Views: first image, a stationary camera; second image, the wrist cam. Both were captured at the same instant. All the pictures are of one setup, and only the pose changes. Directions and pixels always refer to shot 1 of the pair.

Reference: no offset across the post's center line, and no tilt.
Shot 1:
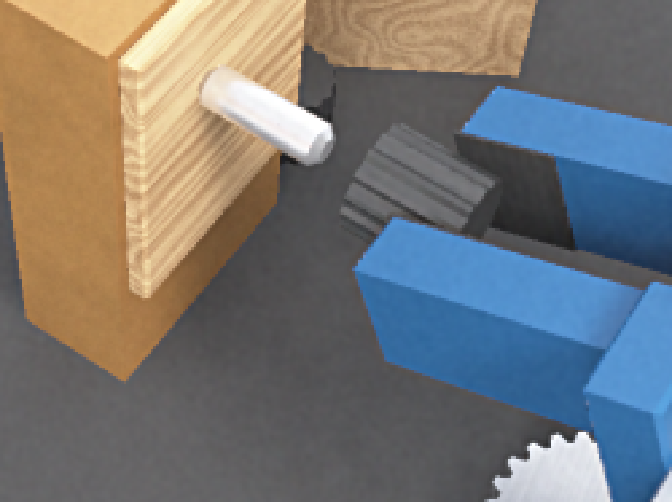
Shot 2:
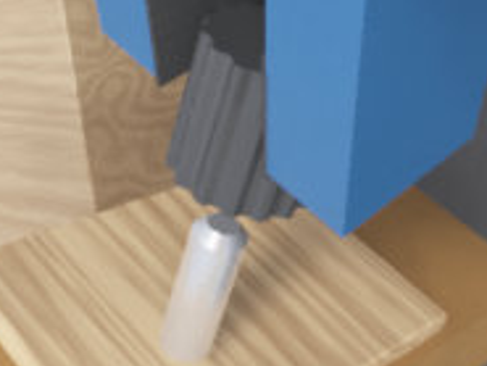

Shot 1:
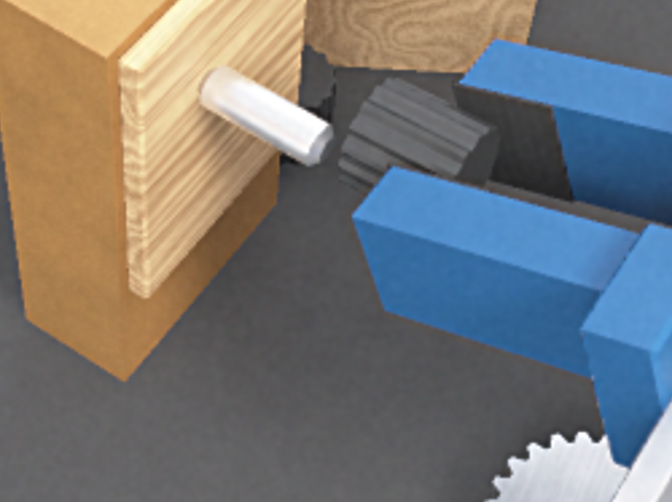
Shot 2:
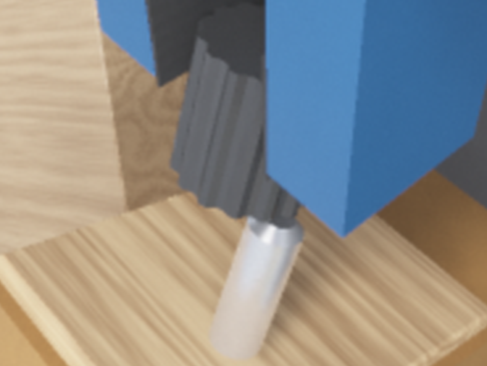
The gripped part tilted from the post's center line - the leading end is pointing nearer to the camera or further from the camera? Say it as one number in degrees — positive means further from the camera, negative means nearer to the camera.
3
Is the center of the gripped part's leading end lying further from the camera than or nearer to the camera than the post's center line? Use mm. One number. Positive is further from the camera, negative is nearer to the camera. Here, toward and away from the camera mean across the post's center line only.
0.9
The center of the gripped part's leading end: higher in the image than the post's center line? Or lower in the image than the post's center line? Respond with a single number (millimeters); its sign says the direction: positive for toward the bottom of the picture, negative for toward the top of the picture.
-7.0
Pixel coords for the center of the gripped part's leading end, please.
[369, 130]
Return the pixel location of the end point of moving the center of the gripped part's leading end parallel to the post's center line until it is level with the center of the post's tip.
[347, 117]
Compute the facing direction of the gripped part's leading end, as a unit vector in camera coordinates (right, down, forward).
[-0.85, -0.42, 0.33]

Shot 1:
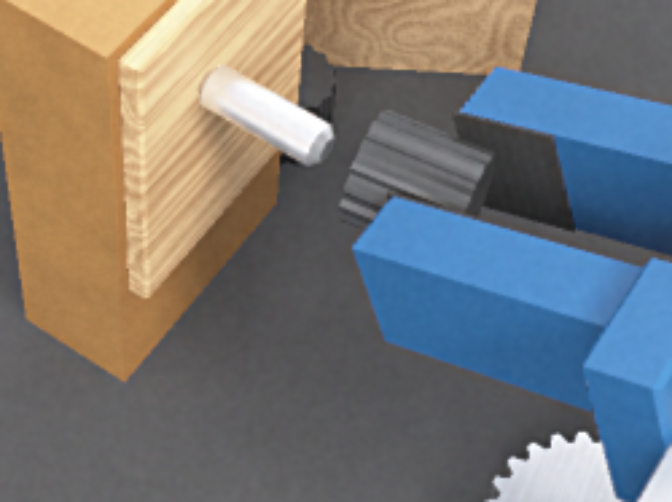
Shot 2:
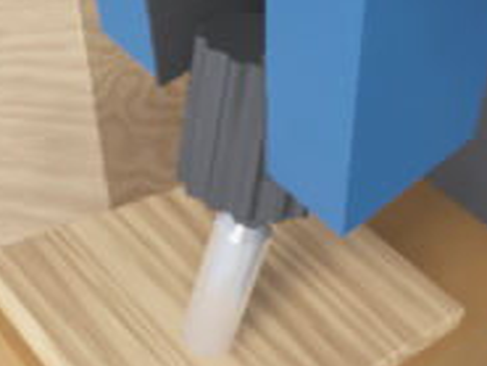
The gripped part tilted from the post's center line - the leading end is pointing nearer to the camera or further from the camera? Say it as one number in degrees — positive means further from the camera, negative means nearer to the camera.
-4
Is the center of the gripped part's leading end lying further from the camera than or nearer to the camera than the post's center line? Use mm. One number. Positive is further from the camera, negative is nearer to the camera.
-2.6
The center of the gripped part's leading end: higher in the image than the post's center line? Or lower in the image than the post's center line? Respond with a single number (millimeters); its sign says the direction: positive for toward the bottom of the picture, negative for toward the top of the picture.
-0.9
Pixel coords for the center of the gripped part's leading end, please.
[364, 165]
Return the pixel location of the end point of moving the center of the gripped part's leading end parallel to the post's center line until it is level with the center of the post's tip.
[326, 143]
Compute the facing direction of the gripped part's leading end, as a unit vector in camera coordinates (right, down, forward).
[-0.91, -0.36, 0.20]

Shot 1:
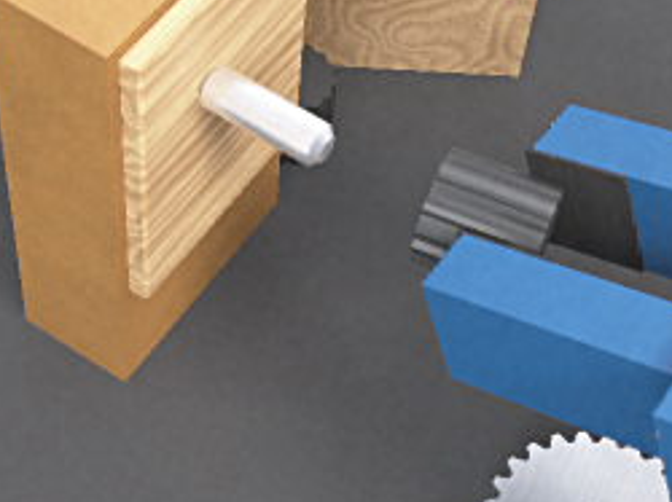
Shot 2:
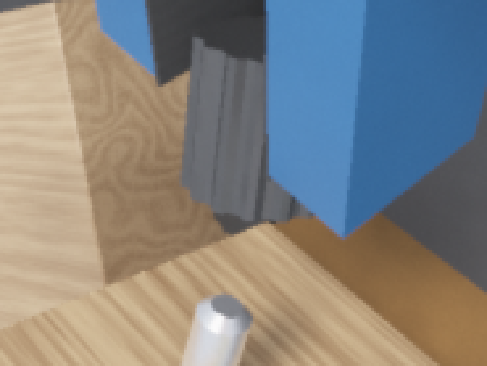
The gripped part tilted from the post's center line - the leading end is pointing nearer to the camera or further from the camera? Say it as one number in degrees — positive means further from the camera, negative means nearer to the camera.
-6
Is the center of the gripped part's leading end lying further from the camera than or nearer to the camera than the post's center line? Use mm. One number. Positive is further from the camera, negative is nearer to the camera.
1.1
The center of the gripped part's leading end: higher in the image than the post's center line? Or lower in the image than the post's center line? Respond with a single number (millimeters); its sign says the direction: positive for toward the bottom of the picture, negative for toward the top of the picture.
-0.9
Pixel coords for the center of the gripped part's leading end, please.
[432, 203]
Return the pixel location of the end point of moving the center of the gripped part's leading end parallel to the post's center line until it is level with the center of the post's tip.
[331, 146]
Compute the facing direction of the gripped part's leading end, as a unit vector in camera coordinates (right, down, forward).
[-0.93, -0.34, 0.17]

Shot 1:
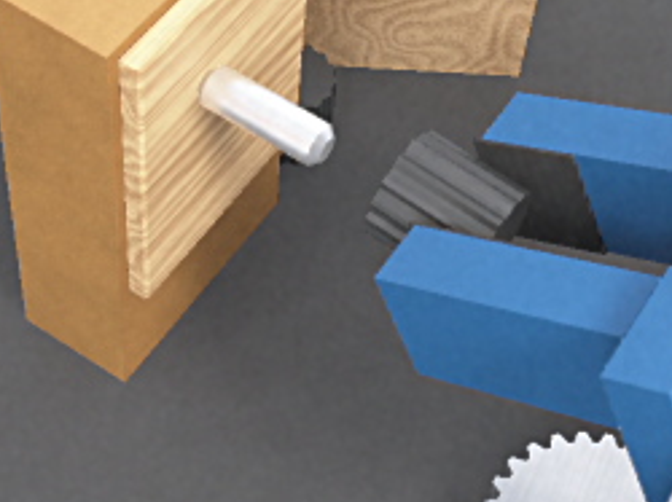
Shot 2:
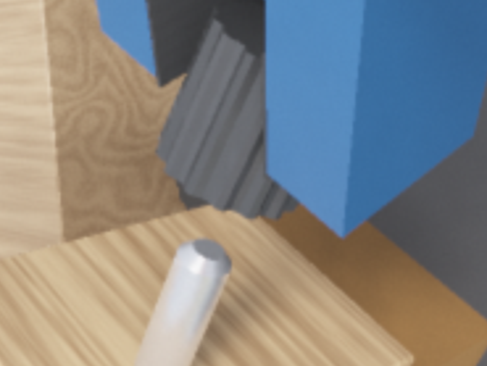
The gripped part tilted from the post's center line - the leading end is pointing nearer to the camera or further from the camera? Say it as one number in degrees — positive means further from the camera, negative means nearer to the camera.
-1
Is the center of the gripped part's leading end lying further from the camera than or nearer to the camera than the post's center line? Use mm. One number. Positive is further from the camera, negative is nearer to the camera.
-2.5
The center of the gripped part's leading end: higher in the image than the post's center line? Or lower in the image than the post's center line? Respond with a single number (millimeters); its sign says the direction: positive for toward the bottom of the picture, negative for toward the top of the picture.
-1.5
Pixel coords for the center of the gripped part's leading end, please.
[398, 181]
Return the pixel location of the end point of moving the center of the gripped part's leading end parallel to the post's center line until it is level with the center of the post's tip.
[327, 140]
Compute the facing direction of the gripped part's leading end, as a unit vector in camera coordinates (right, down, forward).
[-0.82, -0.51, 0.26]
